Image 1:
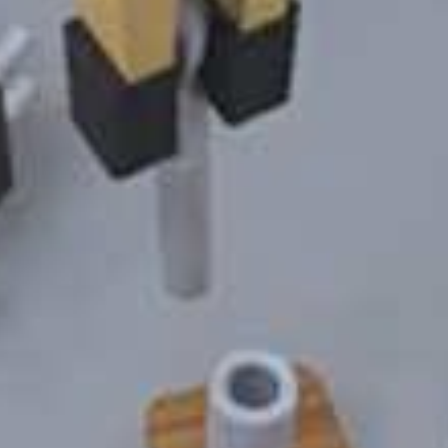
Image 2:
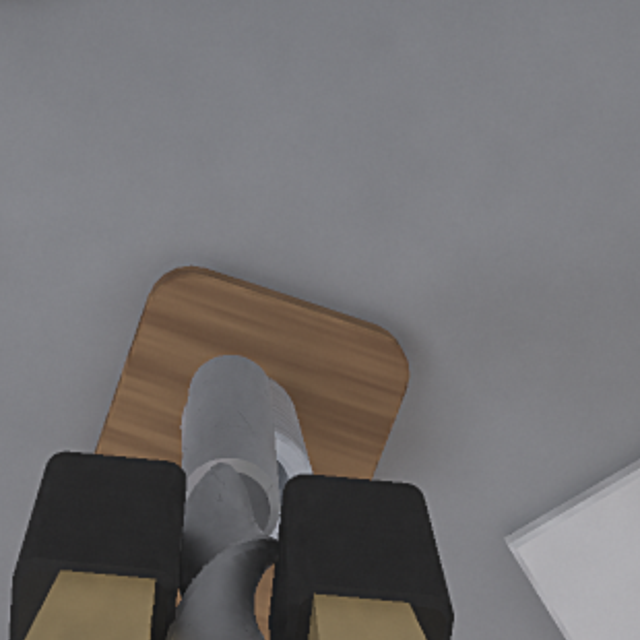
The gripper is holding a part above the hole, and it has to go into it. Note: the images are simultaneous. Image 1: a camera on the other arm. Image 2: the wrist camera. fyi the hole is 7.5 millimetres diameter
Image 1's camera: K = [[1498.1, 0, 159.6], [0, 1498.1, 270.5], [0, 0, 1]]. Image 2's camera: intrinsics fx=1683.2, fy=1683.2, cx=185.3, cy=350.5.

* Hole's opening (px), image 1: (254, 384)
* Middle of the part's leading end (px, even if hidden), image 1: (187, 282)
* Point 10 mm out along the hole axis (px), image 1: (258, 343)
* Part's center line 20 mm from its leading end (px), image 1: (183, 189)
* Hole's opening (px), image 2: (249, 491)
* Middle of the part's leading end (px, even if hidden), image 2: (230, 392)
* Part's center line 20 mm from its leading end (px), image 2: (229, 468)
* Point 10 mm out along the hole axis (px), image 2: (255, 530)
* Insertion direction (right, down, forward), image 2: [-0.02, -0.25, 0.97]
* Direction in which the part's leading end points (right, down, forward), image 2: [0.03, -0.25, 0.97]
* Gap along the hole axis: 11.1 mm
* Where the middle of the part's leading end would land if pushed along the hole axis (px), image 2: (225, 358)
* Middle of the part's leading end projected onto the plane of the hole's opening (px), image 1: (186, 329)

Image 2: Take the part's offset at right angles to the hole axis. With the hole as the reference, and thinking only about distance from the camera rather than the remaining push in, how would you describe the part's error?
Closer to the camera than the target

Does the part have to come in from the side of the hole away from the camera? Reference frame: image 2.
No

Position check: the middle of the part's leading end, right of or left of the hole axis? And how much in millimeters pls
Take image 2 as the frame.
0.4 mm left

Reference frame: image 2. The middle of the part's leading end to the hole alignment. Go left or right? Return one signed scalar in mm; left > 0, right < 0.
-0.4

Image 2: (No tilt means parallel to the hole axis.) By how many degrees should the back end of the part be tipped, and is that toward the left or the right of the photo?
2°, toward the right.

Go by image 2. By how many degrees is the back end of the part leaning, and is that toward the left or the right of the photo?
2°, toward the left.

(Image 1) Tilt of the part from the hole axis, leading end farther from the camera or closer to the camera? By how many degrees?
1° farther

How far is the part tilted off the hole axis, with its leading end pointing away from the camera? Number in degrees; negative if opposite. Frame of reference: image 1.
1
